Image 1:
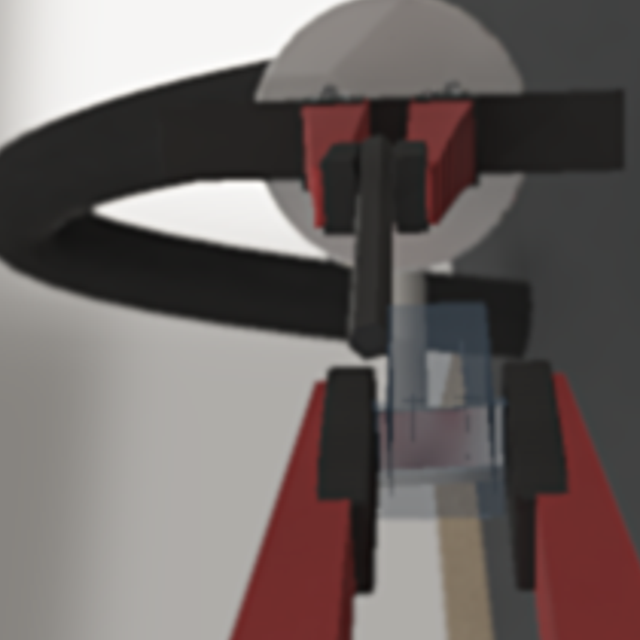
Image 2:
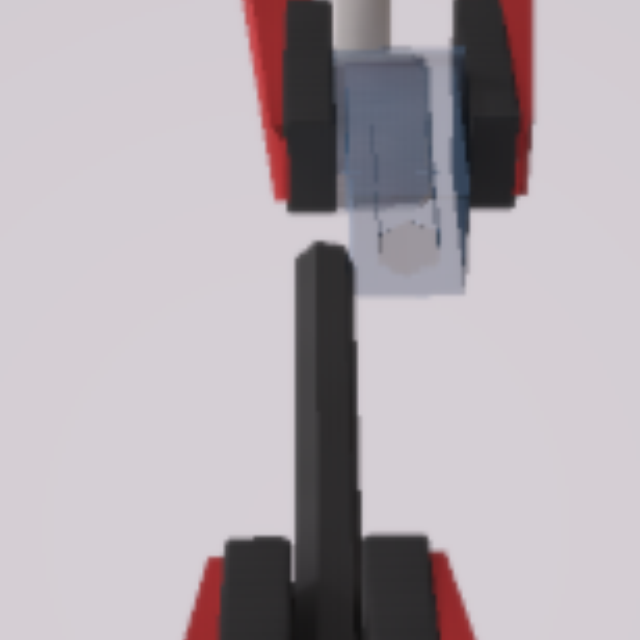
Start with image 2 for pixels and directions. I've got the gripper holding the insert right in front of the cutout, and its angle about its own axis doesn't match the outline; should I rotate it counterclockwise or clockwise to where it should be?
Rotate it 17° clockwise.
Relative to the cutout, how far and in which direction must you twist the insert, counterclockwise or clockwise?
Twist it 17° clockwise.
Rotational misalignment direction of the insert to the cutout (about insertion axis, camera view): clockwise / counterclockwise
counterclockwise
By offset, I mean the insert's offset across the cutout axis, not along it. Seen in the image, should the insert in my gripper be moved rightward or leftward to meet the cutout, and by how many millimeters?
Rightward, 10.5 mm
